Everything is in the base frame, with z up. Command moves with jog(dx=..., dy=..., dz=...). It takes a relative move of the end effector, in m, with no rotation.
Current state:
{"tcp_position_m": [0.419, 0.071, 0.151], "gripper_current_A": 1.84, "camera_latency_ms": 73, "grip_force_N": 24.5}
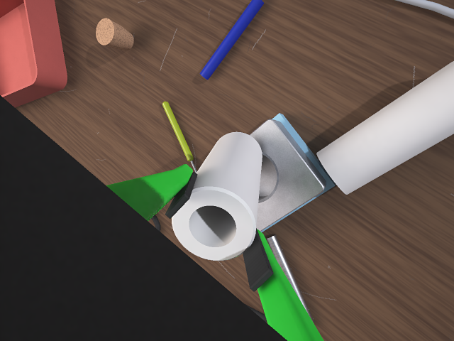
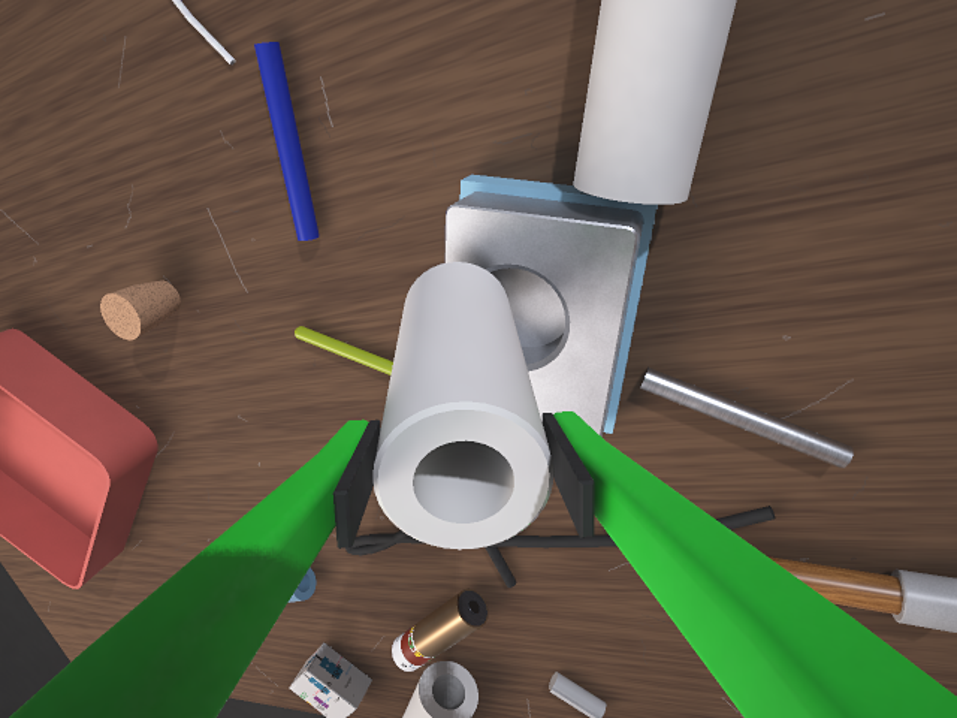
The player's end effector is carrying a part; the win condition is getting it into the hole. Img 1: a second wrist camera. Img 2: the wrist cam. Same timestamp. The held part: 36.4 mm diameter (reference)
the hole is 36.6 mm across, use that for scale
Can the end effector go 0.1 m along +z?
jog(dx=0.000, dy=0.000, dz=0.100)
